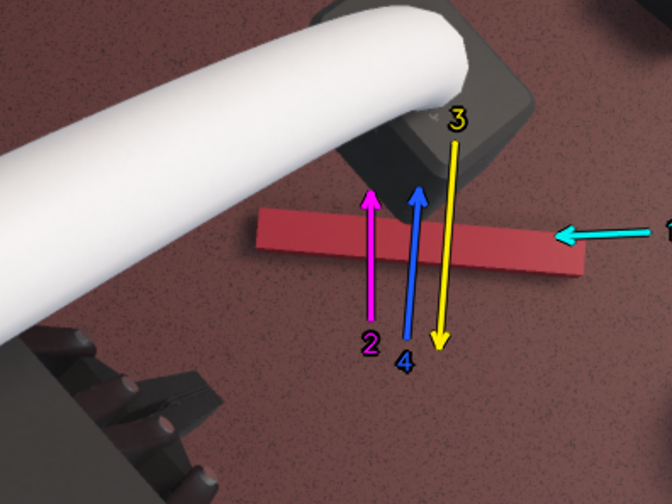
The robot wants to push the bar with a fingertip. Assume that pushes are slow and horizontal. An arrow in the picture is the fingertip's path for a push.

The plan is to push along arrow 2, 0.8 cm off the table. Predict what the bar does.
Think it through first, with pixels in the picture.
The push goes from (371, 319) to (370, 193).
In the picture, it goes mostly up.
The center of mass is at (420, 243).
The push's line passes left of the center of mass.
Pushing up, left of the center of mass, turns it clockwise.
Answer: It slides, and turns clockwise by about 25° (seen from above).
